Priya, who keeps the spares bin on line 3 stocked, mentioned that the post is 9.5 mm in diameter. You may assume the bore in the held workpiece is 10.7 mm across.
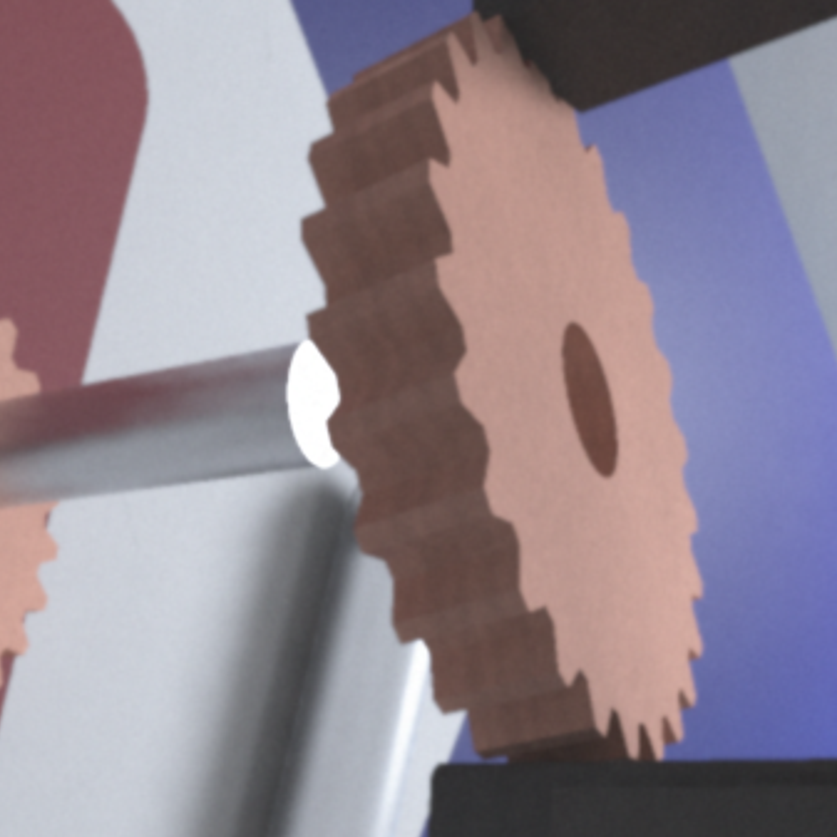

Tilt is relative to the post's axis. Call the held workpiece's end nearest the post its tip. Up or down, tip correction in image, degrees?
Up 10°
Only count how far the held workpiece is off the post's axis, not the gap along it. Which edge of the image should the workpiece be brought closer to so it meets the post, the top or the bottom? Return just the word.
top
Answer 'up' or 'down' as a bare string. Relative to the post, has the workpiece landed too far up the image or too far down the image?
down
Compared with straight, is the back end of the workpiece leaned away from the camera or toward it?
Away from the camera
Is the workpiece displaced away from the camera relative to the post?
No
